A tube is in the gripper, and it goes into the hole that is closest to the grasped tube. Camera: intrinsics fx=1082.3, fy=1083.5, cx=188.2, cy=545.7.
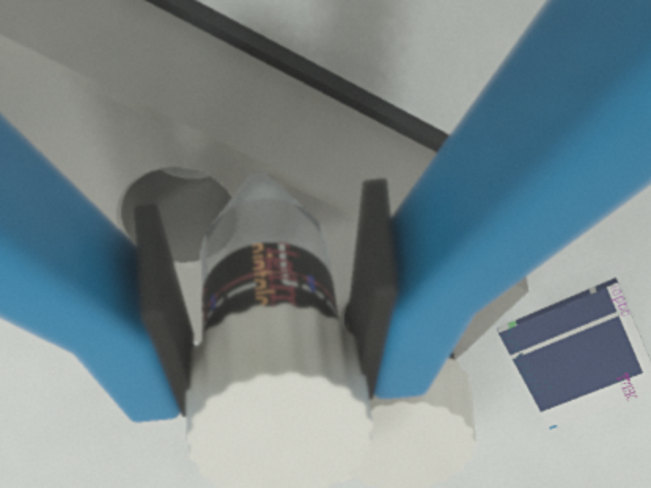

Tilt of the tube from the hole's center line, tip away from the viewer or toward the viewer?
away
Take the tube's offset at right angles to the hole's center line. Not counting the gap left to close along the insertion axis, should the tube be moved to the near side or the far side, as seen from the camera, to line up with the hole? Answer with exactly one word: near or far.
far
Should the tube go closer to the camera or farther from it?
Farther
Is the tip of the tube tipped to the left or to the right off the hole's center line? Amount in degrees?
5° left
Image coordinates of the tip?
[258, 186]
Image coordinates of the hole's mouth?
[178, 219]
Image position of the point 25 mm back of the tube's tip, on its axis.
[267, 298]
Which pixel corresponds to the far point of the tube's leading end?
[256, 198]
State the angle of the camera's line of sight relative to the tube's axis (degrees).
34
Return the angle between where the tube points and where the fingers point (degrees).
61
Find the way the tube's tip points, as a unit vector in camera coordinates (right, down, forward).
[-0.01, -0.79, 0.61]
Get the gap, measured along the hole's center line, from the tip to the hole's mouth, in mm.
6
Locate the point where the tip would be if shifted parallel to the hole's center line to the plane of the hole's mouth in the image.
[260, 162]
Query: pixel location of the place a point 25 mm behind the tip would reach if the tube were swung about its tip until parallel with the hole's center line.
[250, 307]
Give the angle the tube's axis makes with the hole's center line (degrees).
6
